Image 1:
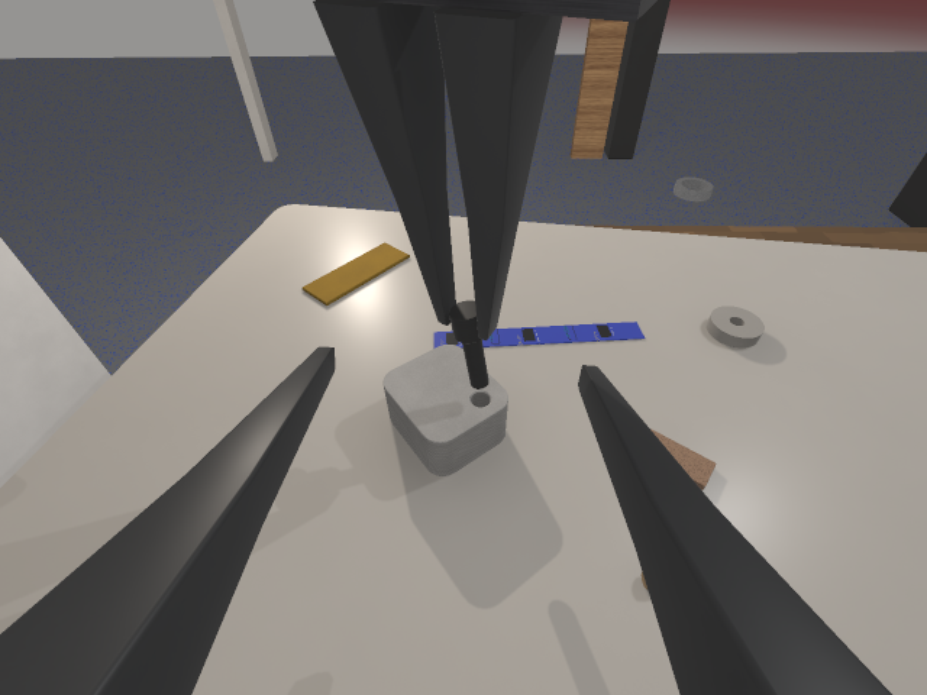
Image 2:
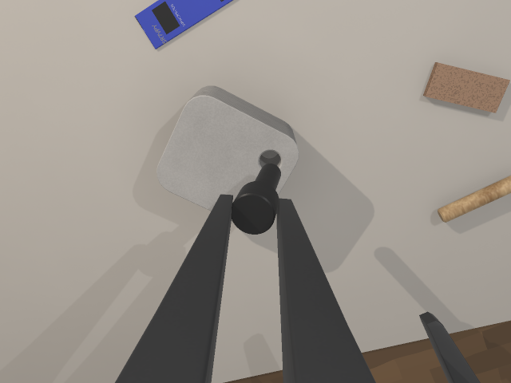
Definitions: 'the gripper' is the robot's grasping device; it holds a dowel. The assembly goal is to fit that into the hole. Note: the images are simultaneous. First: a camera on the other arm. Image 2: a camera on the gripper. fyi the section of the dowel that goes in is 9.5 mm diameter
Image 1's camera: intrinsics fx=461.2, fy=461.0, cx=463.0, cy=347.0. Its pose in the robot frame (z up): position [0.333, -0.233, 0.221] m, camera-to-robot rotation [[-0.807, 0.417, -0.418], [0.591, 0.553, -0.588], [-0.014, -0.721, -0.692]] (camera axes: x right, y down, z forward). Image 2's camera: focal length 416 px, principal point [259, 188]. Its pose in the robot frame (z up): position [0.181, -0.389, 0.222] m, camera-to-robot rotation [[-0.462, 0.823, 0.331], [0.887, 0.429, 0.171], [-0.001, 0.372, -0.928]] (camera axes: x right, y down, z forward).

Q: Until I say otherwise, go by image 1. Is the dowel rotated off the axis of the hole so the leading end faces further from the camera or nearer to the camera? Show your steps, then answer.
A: If it were straight, the dowel would be seen about 42° from end-on
It's seen about 47° from end-on
Its tail end leans 47 - 42 = 5° further from the camera, so its leading end points nearer to the camera
=> Nearer
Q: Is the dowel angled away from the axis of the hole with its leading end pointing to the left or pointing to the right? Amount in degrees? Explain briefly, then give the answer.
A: Leading end at [479, 382]
30 mm back along its center line: [471, 336]
If it were straight, that would be at [480, 339]
The difference has a component of 9.4 px to the left
At about 2.15 px/mm, that's 9.4 / 2.15 = 4.4 mm
Its tail end leans asin(4.4 / 30) = 8° that way, so its leading end points to the right
=> 8° right
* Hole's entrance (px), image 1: [480, 398]
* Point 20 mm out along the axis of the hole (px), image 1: [481, 373]
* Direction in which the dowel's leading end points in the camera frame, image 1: [0.16, 0.77, 0.62]
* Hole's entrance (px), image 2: [270, 161]
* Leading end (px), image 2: [270, 173]
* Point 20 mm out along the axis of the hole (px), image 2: [271, 175]
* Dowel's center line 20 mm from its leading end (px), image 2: [263, 189]
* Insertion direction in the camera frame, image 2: [0.00, -0.37, 0.93]
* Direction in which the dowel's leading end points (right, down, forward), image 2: [0.17, -0.35, 0.92]
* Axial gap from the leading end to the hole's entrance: 14.0 mm
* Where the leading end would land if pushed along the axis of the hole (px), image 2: [269, 163]
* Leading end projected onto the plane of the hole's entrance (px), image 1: [479, 400]
